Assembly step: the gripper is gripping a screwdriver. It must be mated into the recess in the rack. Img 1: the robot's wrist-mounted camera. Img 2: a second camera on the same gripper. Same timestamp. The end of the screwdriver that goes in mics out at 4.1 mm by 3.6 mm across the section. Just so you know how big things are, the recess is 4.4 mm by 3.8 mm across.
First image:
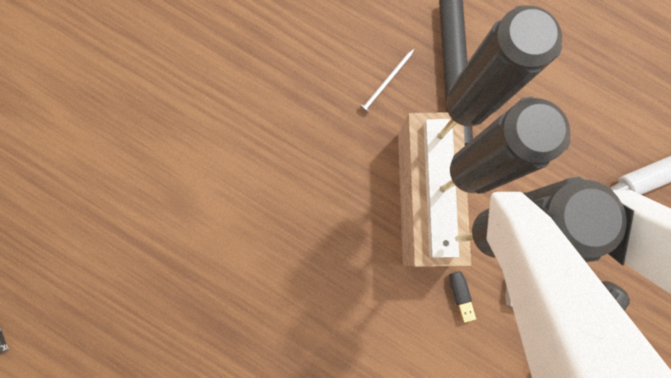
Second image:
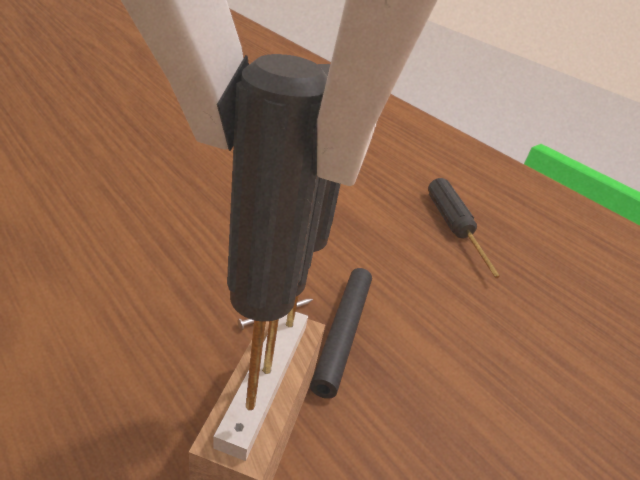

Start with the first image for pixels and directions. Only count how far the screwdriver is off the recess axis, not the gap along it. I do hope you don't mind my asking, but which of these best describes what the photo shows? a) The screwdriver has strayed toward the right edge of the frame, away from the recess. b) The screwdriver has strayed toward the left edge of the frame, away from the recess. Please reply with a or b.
a
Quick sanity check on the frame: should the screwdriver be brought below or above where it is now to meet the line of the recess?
Below
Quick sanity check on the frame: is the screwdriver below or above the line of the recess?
Above
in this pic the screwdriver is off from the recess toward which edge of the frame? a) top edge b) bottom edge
a
